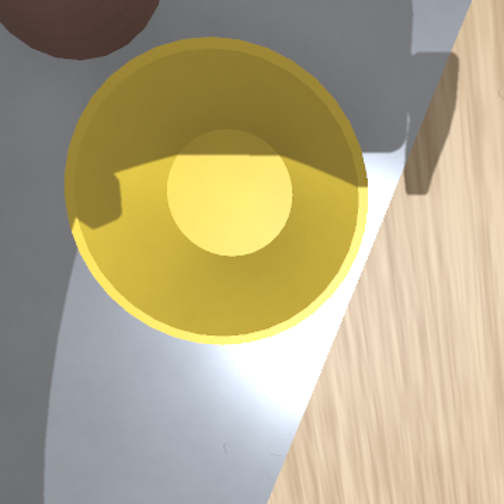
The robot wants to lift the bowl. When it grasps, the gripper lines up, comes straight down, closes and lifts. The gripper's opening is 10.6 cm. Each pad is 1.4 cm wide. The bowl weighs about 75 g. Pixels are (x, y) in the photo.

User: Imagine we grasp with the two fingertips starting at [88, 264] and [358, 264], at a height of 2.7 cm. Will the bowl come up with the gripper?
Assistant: Yes
